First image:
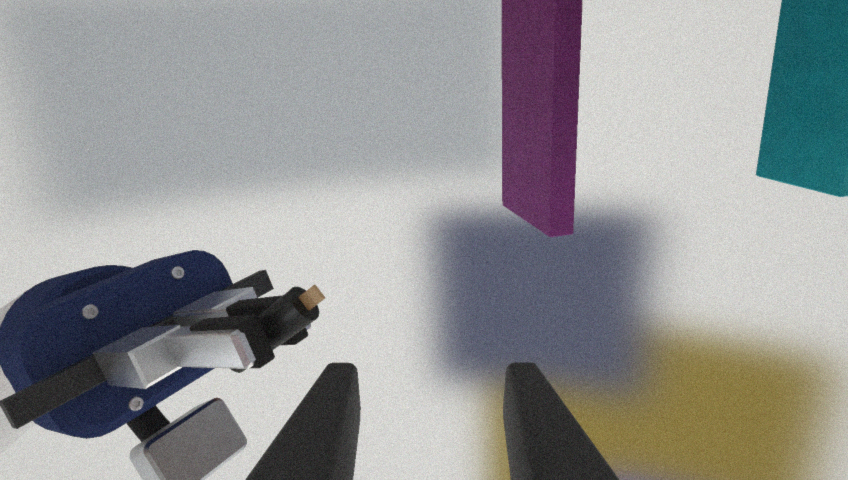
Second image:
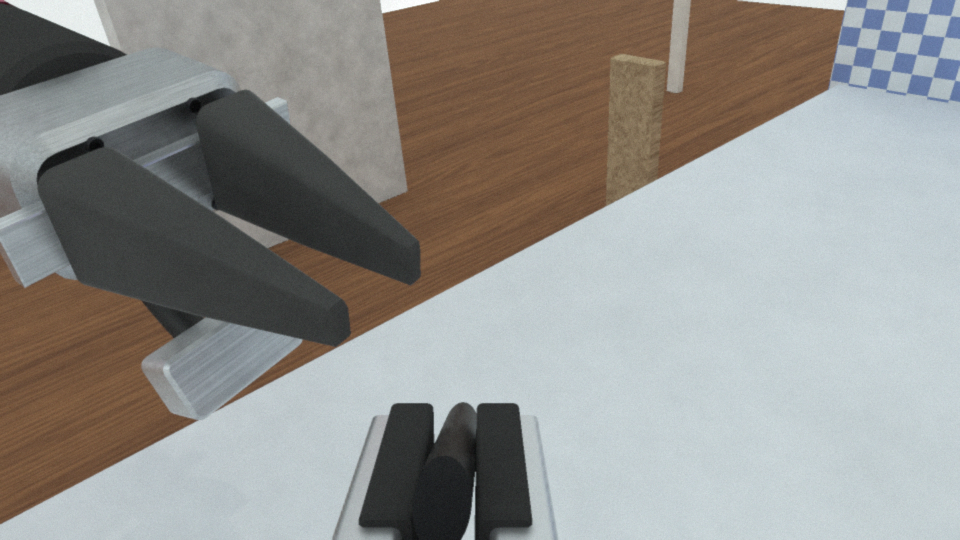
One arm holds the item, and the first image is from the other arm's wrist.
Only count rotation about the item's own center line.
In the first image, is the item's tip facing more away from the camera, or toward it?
Toward
